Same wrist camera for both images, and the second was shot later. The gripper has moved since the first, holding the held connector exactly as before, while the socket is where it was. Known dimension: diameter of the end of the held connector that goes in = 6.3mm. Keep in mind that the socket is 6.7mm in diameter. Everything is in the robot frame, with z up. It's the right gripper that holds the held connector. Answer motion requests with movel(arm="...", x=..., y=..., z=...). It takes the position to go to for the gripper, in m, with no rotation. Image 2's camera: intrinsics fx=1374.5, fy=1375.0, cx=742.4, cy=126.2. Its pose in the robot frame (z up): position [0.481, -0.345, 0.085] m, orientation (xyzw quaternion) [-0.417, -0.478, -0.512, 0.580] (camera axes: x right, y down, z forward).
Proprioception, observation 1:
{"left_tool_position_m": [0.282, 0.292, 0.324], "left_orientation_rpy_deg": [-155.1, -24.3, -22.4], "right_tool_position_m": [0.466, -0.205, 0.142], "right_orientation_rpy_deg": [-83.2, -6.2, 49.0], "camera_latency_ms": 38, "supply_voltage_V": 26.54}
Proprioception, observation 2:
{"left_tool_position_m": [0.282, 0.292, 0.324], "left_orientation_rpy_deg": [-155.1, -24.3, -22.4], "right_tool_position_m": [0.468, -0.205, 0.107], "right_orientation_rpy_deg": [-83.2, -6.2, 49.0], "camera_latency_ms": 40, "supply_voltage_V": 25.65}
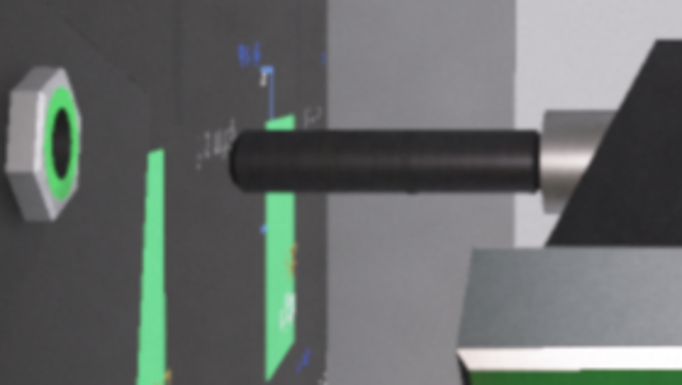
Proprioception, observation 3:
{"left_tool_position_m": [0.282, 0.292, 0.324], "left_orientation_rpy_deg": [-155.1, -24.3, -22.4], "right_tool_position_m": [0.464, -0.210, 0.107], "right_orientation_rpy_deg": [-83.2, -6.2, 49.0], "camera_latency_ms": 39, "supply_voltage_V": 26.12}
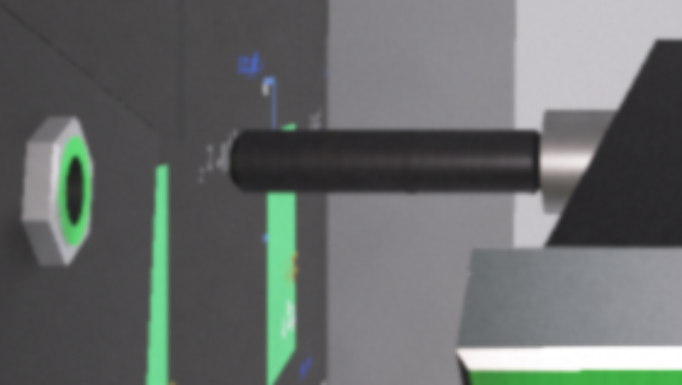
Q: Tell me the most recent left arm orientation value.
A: [-155.1, -24.3, -22.4]

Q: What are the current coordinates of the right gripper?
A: [0.464, -0.210, 0.107]

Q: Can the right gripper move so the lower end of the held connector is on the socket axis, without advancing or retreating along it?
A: movel(arm="right", x=0.467, y=-0.211, z=0.107)
